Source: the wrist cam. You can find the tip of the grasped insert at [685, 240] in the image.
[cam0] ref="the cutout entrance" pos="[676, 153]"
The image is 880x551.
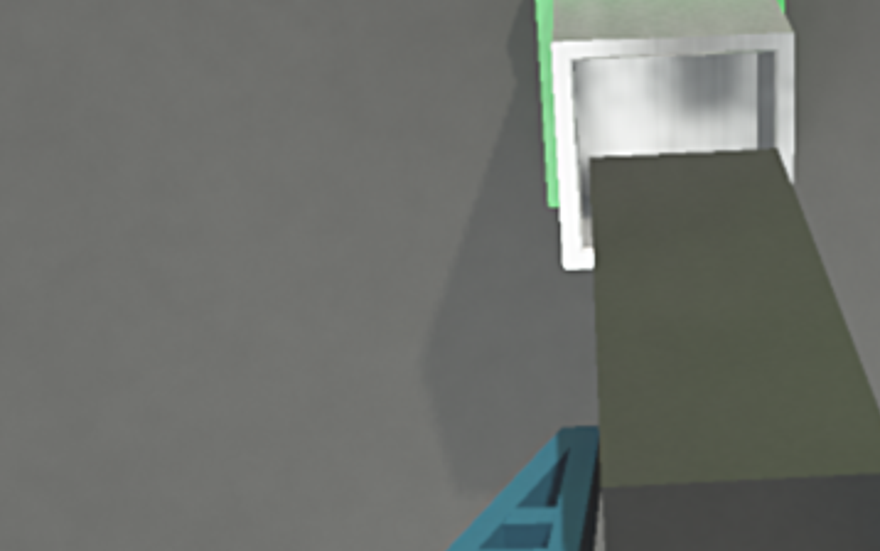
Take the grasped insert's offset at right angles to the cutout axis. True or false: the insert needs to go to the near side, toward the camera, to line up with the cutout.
True

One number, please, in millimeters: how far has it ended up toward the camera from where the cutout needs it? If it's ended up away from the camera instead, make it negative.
-5.2 mm

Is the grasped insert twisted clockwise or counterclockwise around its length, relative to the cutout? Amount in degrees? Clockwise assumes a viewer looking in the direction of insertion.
0°

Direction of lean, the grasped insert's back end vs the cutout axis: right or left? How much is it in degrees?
0°

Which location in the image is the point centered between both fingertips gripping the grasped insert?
[729, 447]

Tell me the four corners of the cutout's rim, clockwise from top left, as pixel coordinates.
[572, 61], [774, 52], [774, 241], [582, 249]

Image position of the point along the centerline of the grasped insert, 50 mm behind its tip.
[720, 428]

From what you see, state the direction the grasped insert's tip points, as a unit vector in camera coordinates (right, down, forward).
[-0.05, -0.41, 0.91]

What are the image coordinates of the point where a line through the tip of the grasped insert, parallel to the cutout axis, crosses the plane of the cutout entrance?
[676, 191]
